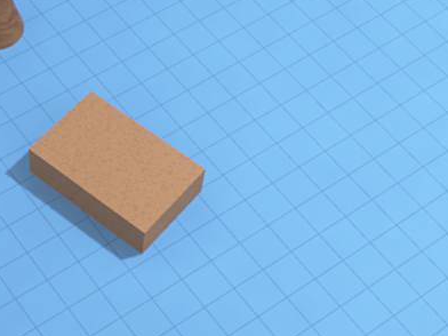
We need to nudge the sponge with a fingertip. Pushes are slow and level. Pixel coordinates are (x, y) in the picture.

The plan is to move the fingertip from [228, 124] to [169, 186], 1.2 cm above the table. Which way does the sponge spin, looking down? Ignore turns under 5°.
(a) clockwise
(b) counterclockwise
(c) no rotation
a
